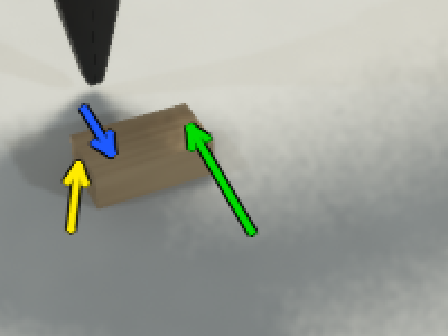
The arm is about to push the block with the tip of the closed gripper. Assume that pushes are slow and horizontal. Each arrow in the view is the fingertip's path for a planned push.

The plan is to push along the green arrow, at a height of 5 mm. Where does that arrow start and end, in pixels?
From [251, 232] to [190, 127]

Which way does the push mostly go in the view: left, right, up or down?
up

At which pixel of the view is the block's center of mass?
[143, 154]

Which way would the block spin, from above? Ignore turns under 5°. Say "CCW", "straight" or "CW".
CCW
